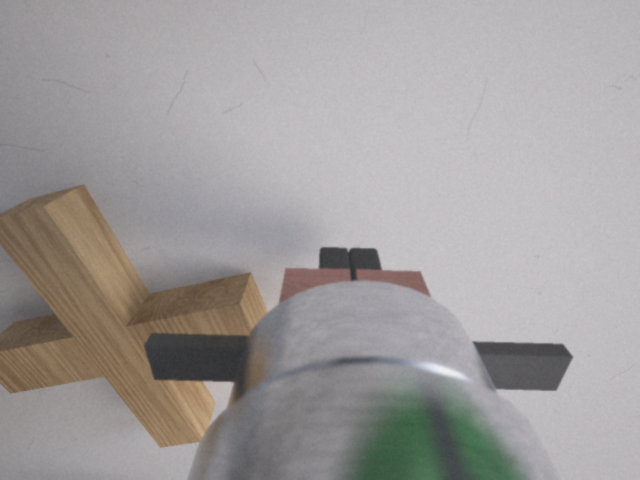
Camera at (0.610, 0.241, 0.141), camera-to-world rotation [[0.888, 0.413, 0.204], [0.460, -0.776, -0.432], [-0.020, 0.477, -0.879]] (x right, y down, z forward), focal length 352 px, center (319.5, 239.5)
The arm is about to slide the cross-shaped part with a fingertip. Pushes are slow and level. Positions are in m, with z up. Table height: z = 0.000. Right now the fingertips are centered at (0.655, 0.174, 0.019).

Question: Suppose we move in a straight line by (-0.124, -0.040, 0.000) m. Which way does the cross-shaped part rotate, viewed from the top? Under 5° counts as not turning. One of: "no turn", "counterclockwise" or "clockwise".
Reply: counterclockwise

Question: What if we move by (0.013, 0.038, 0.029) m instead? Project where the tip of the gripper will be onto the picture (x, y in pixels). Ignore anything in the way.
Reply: (451, 247)

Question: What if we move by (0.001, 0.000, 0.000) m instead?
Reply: (350, 271)
